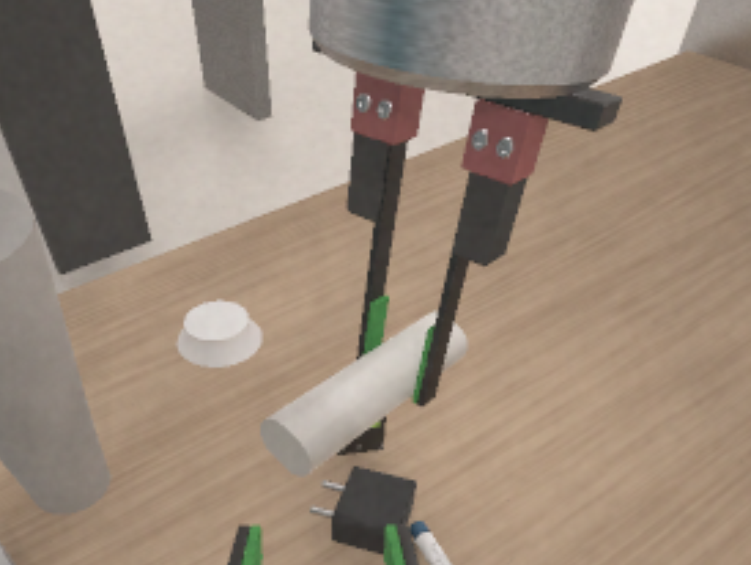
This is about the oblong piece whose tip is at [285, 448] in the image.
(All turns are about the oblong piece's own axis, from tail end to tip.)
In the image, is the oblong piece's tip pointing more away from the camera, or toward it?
Toward

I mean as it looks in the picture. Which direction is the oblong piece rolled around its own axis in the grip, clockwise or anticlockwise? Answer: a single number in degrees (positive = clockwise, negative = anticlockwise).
20
